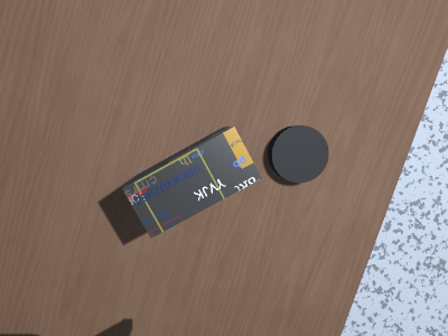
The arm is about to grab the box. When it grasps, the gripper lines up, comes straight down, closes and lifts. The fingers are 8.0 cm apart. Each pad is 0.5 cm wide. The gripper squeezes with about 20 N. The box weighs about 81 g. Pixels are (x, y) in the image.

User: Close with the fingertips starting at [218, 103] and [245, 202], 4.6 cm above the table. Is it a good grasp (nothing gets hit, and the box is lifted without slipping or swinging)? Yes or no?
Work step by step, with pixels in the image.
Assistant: Way in: clear.
The fingers overlap it by 4.7 cm from their tips.
Width at the pads: 4.2 cm
Once gripped, the pads press on it about 15° from head-on.
Weight: about 81 g
Center of mass: [191, 176], 3.6 cm horizontally from the middle of where it's gripped
The pads can hold that.
Answer: Yes
